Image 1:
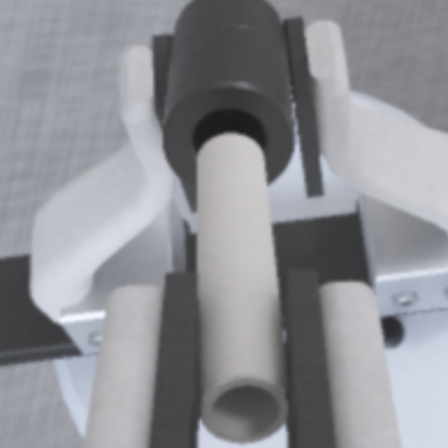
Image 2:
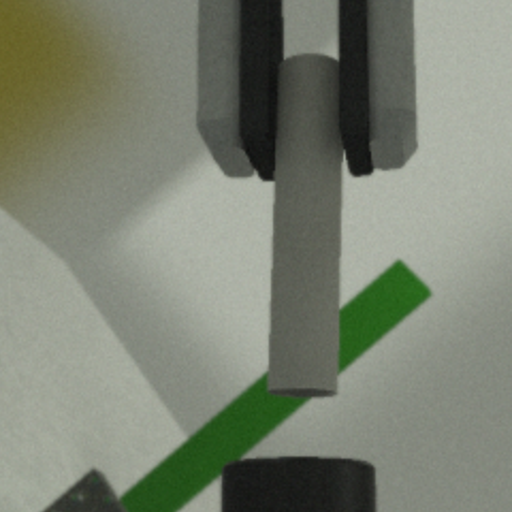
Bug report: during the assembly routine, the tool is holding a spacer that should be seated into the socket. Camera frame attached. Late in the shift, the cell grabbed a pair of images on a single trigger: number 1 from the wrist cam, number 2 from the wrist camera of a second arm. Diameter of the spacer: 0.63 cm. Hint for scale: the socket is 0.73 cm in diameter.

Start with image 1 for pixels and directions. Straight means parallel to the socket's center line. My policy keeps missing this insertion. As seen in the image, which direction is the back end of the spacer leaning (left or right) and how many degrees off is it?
Right, 2 degrees
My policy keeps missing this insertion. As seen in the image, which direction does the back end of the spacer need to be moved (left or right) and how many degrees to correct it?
Left, 2 degrees
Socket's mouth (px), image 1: (229, 142)
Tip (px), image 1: (230, 163)
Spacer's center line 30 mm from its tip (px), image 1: (244, 403)
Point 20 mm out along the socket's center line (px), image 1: (229, 268)
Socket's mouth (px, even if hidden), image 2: (298, 464)
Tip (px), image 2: (302, 393)
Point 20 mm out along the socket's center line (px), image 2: (298, 241)
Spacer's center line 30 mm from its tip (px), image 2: (311, 75)
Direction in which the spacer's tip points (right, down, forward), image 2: [-0.03, 0.99, -0.15]
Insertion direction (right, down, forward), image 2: [0.00, 0.99, -0.17]
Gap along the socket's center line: 6.5 mm
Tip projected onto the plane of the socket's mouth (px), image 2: (302, 465)
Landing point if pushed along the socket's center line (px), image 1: (230, 127)
